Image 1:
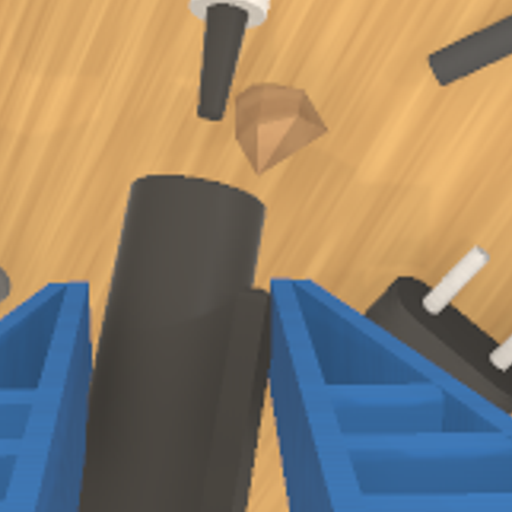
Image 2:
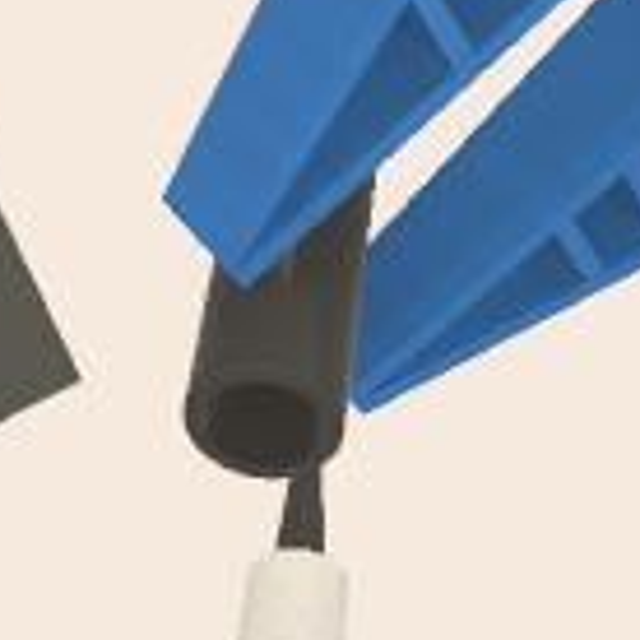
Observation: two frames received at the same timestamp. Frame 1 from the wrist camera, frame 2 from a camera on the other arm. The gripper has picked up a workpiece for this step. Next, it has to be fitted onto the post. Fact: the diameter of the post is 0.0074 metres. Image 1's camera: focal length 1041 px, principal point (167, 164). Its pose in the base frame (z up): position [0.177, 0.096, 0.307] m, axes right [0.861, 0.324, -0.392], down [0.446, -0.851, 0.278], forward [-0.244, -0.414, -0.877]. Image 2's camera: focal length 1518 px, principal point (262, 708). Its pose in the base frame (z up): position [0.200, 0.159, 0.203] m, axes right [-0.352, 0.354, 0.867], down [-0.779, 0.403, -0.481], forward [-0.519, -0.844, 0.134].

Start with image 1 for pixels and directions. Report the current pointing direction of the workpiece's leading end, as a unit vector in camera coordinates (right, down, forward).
[0.19, -0.94, 0.28]

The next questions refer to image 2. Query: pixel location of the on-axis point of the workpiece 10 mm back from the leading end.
(278, 330)

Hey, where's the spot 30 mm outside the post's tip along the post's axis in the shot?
(332, 190)

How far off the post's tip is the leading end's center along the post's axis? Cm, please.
0.59 cm

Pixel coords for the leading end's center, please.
(262, 426)

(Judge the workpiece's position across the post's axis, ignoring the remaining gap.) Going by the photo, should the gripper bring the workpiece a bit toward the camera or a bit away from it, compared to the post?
A bit toward the camera, 2.2 mm.

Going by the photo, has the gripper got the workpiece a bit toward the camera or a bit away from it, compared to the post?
A bit away from the camera, 2.2 mm.

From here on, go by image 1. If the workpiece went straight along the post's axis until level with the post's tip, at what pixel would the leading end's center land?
(209, 130)

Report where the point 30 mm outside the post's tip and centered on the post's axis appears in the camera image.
(148, 485)

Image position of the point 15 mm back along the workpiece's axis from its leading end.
(166, 369)

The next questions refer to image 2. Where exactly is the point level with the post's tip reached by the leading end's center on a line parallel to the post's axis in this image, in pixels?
(255, 489)

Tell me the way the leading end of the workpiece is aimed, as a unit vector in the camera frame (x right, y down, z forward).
[-0.12, 0.83, -0.54]

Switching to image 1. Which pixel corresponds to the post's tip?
(210, 116)

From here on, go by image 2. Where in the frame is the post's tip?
(306, 472)

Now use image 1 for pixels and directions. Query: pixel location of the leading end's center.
(198, 195)

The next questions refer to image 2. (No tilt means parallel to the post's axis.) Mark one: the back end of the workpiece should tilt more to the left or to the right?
left

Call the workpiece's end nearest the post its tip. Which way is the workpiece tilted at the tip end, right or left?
Left

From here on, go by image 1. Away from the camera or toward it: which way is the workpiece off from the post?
away

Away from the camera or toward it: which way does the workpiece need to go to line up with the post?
toward
